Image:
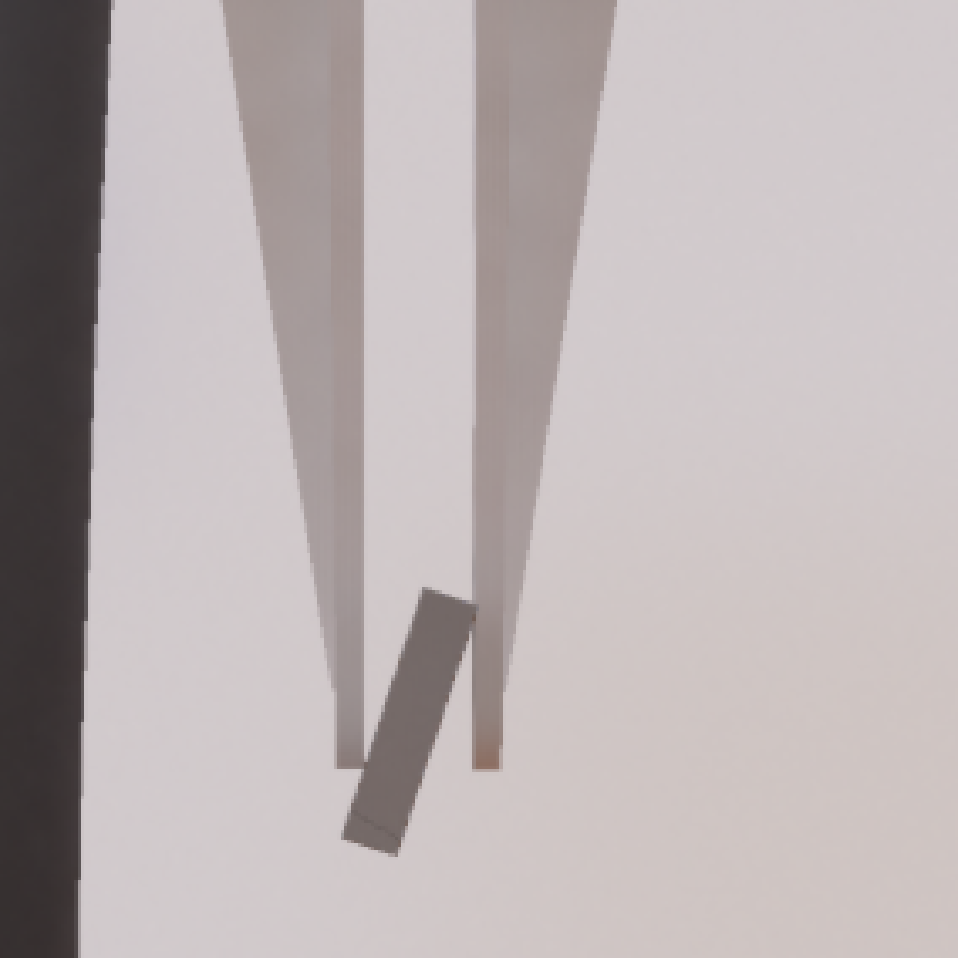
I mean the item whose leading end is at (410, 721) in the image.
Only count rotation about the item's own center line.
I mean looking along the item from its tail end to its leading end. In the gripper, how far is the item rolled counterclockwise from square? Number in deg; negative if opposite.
18.0
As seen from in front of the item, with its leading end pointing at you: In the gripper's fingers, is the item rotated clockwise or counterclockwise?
clockwise
